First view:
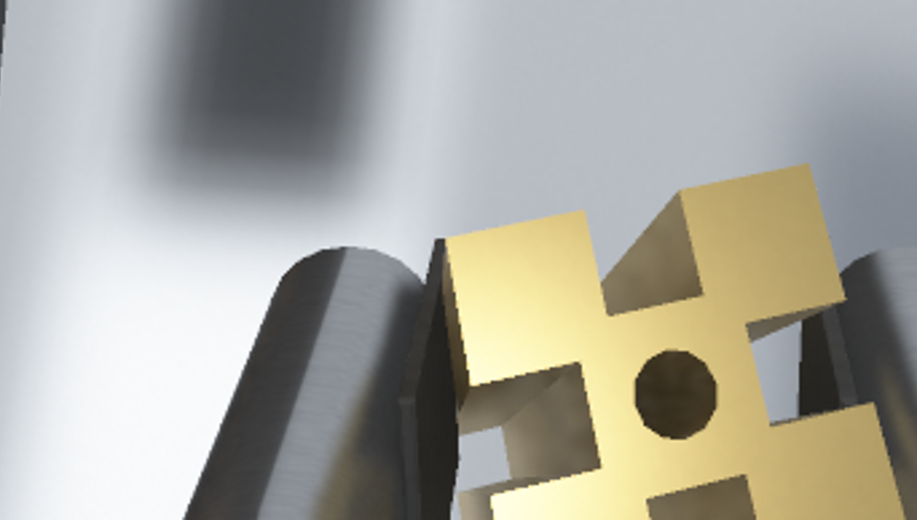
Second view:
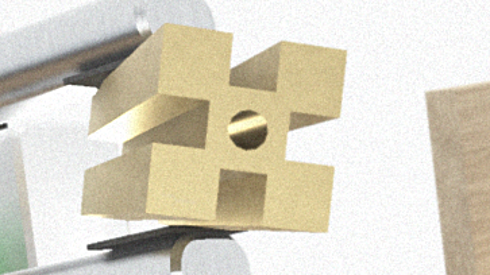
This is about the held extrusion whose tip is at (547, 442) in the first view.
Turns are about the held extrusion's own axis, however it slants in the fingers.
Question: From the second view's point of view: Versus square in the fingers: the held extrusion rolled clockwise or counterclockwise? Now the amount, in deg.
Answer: clockwise, 13°
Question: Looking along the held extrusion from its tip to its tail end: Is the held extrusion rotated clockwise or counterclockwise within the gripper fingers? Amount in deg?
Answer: clockwise, 13°
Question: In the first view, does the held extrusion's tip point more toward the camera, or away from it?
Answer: away
